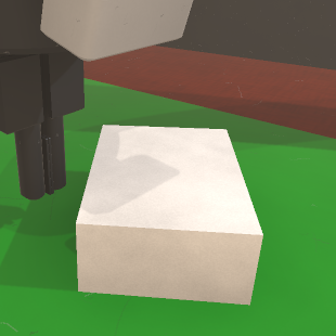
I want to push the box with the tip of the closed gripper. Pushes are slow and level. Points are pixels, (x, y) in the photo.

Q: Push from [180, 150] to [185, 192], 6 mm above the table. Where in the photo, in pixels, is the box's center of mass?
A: [163, 198]

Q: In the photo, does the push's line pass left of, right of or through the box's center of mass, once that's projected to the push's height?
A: Right of it

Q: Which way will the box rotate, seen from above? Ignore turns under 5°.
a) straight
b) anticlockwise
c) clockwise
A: c
